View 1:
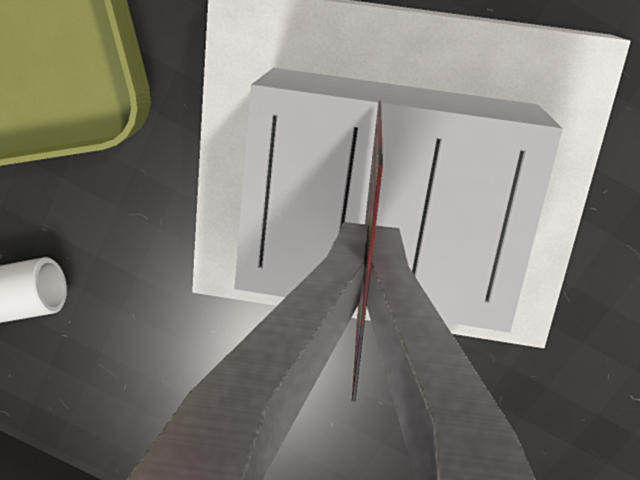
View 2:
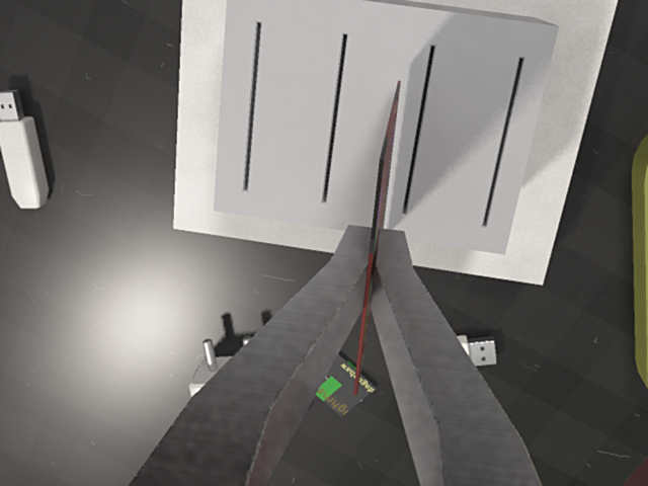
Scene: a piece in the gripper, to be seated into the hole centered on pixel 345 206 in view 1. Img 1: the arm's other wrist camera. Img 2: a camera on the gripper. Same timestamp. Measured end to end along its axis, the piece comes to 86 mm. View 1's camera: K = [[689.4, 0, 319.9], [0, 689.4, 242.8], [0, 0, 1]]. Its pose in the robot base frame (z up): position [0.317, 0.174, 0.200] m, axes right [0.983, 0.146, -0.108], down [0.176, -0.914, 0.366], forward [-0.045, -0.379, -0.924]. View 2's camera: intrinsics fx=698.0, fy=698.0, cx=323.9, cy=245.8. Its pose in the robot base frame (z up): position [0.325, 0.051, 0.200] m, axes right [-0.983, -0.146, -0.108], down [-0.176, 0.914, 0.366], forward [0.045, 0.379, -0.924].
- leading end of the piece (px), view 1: [370, 184]
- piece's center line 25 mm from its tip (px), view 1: [369, 206]
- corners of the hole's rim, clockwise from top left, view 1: [353, 130], [357, 130], [336, 276], [333, 275]
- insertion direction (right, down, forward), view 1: [0.11, -0.37, 0.92]
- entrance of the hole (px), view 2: [417, 134]
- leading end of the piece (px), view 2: [389, 166]
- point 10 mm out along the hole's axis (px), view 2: [418, 141]
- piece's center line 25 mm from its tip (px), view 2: [384, 191]
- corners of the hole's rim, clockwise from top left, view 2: [430, 49], [434, 50], [406, 211], [402, 211]
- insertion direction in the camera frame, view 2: [0.11, -0.37, 0.92]
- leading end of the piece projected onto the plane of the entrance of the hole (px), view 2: [389, 162]
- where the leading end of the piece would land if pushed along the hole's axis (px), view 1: [371, 180]
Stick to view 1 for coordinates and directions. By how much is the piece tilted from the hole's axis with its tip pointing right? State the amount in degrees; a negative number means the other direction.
-1
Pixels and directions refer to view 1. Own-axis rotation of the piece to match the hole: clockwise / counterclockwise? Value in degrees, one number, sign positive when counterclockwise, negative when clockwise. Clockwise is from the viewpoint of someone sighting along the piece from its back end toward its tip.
-2
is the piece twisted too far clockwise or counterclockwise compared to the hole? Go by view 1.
counterclockwise
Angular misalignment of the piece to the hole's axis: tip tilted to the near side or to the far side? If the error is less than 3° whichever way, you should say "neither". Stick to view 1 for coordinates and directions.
neither
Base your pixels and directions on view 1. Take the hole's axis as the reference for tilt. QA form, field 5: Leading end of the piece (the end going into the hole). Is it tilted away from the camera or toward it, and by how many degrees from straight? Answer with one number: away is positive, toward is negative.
2°
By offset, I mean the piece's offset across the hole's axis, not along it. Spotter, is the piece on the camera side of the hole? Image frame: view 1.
Yes
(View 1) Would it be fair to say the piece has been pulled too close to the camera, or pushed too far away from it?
pulled
